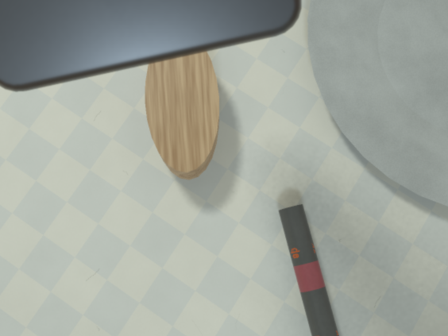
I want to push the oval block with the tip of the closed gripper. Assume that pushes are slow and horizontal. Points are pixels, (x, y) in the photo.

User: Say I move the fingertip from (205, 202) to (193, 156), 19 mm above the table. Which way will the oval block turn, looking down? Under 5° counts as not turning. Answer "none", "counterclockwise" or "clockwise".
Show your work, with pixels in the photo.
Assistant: In the photo, it goes mostly up.
The center of mass is at (183, 105).
The push's line passes through the center of mass.
Pushing up, through the center of mass, slides it with almost no turn.
Answer: none
